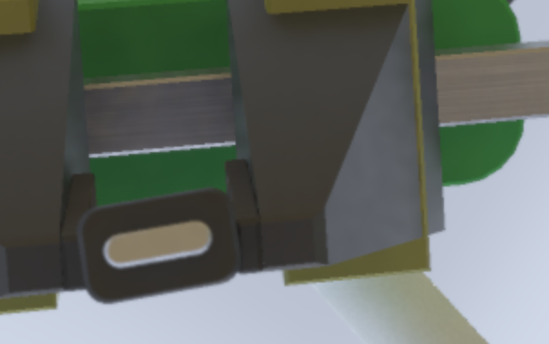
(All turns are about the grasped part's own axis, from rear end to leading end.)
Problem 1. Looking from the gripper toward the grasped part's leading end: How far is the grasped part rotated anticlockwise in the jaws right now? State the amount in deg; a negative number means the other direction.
-5

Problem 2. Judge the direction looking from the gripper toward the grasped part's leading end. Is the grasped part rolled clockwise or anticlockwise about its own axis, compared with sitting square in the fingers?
clockwise

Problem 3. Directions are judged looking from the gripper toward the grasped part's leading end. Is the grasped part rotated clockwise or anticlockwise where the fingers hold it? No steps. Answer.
clockwise

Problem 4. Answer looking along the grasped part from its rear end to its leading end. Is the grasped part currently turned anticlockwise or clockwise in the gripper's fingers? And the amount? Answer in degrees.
5 degrees clockwise
